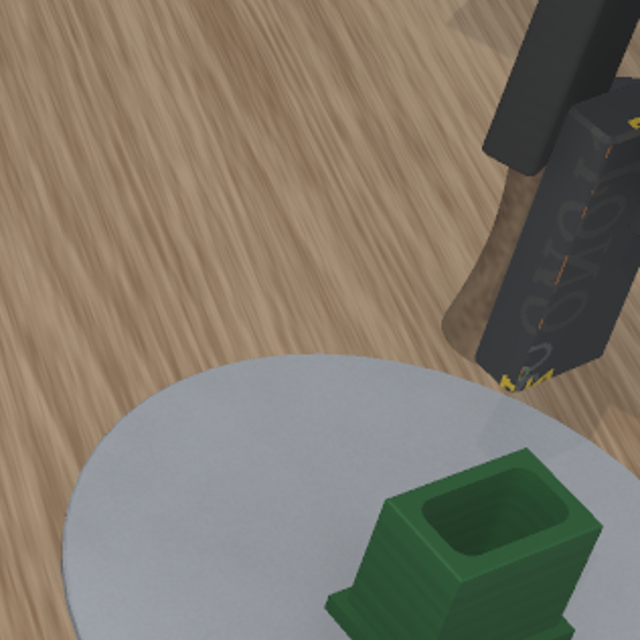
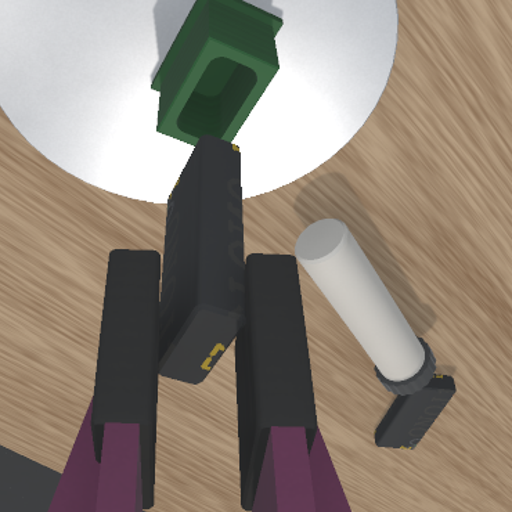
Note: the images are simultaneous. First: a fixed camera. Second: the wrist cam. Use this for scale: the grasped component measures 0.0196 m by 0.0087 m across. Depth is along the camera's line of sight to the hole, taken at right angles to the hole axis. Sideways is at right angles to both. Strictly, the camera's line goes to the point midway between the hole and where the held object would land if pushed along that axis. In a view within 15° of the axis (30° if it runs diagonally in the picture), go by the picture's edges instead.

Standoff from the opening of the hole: 29 mm

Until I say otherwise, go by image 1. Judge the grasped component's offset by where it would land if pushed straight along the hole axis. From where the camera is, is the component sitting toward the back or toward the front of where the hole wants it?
back

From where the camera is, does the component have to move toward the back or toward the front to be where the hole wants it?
front
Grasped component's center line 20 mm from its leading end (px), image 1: [579, 253]
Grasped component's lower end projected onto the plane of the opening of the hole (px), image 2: [203, 99]

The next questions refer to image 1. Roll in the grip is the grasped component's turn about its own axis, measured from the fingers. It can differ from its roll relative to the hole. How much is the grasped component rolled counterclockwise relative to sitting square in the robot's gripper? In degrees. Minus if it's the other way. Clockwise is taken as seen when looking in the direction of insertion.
-21

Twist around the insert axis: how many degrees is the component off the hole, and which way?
3°, counterclockwise

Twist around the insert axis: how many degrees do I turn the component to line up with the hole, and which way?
3°, clockwise
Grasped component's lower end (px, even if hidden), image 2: [203, 173]
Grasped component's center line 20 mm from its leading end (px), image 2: [201, 239]
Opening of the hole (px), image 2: [216, 100]
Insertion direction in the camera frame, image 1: [-0.17, 0.76, 0.63]
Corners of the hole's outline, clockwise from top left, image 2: [215, 52], [262, 73], [216, 145], [171, 127]
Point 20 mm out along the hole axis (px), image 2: [216, 149]
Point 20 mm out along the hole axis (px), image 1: [535, 415]
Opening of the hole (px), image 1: [495, 511]
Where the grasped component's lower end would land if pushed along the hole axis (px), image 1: [479, 500]
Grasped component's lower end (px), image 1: [537, 358]

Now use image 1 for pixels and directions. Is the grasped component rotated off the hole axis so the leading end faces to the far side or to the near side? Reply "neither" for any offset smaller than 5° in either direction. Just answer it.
neither

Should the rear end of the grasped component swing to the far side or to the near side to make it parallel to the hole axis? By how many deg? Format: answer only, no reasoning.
0°
